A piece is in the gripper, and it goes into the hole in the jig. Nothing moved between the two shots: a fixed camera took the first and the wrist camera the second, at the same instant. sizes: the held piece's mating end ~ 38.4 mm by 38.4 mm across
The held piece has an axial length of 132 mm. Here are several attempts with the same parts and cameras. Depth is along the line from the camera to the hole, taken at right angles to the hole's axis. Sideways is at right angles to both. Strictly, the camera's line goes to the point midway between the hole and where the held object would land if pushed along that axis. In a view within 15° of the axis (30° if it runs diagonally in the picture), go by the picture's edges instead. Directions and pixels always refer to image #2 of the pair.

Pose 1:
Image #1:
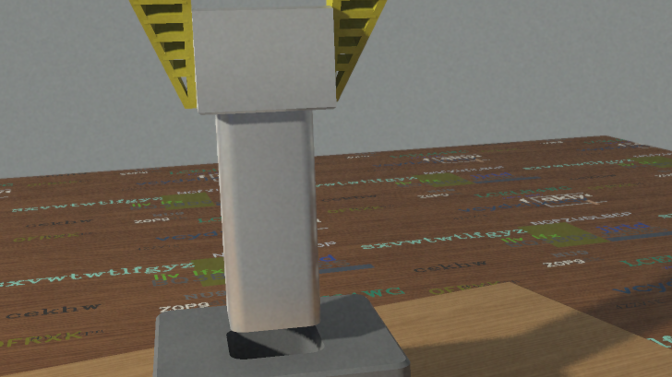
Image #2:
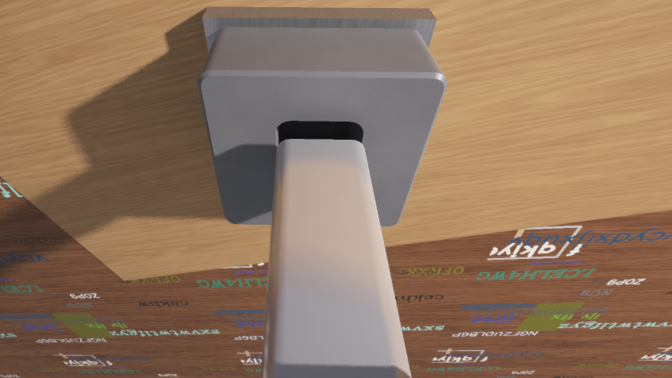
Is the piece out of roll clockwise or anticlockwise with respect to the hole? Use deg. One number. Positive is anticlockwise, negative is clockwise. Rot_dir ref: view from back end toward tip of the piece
0

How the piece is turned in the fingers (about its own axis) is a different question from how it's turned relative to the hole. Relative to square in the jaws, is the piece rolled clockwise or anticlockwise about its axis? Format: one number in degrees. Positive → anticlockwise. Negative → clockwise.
0

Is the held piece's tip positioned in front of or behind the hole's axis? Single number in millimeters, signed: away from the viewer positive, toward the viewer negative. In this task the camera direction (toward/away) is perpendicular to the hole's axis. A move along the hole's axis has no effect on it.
0.0

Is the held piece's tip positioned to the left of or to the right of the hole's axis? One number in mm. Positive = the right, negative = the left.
0.0

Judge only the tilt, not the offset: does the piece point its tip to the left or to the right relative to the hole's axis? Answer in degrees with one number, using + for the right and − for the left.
0

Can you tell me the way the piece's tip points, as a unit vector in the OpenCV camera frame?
[0.02, -0.69, 0.73]

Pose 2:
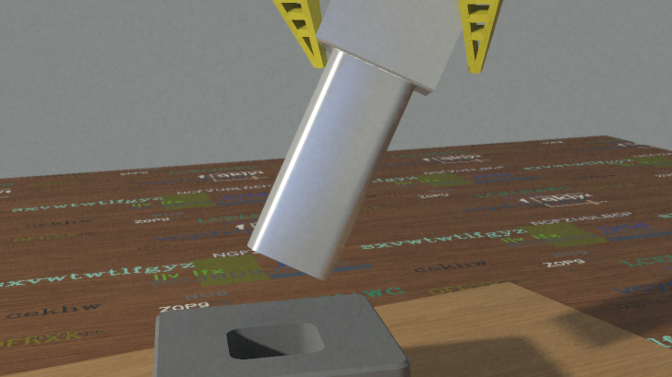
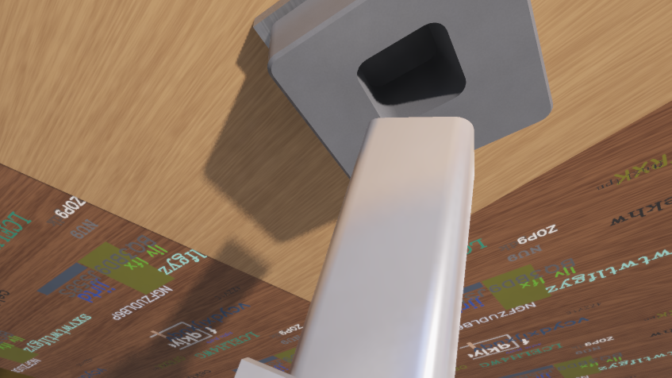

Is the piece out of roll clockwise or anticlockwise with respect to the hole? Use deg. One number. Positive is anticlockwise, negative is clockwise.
-13

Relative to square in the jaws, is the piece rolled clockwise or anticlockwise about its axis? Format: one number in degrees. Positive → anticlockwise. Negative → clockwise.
23

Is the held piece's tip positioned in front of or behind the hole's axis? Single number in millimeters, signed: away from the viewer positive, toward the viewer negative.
10.6

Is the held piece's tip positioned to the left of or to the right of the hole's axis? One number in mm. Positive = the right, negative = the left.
-10.1

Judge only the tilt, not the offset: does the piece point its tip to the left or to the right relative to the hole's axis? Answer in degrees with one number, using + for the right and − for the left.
26

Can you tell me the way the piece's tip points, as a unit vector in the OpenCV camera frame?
[0.35, -0.79, 0.51]

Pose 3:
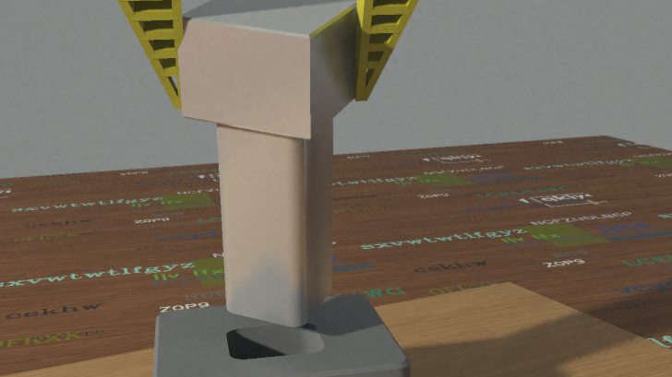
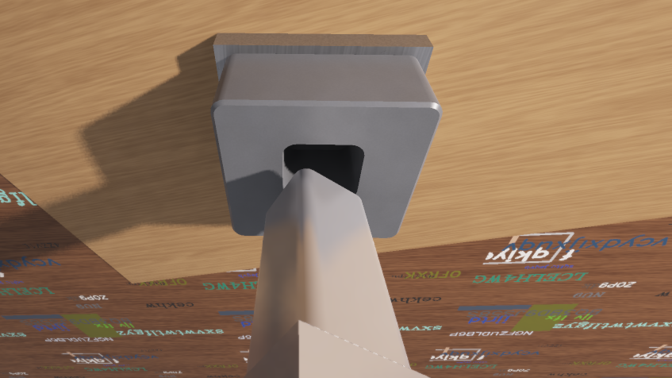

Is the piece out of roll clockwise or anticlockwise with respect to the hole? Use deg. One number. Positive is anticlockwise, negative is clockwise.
-32

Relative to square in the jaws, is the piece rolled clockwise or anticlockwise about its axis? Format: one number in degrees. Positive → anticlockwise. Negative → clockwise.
-32

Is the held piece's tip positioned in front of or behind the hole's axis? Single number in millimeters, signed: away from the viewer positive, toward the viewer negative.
9.1

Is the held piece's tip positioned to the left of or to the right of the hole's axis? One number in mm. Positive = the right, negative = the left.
-5.1

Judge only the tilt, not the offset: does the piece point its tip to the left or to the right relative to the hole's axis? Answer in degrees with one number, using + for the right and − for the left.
-2

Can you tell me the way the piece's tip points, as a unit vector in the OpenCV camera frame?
[0.02, -0.47, 0.88]
